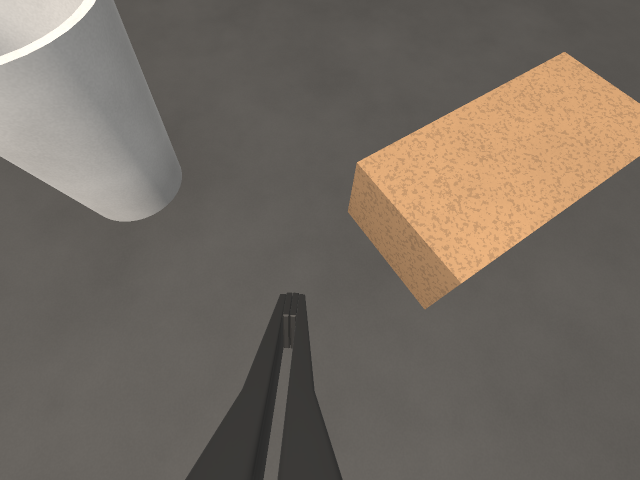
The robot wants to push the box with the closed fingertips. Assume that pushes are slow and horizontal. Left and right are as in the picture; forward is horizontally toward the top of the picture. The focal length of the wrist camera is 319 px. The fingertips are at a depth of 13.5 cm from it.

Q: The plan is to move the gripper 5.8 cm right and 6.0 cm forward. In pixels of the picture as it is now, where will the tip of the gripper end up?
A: (413, 190)

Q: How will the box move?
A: It slides, and turns clockwise by about 10° (seen from above).

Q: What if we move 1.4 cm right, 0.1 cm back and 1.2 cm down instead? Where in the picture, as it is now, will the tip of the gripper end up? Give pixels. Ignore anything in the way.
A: (325, 316)

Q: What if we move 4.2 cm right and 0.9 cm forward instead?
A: (391, 287)

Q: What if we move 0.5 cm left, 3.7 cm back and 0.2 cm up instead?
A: (274, 408)

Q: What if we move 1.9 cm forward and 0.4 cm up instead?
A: (294, 263)

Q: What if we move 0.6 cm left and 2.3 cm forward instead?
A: (281, 256)
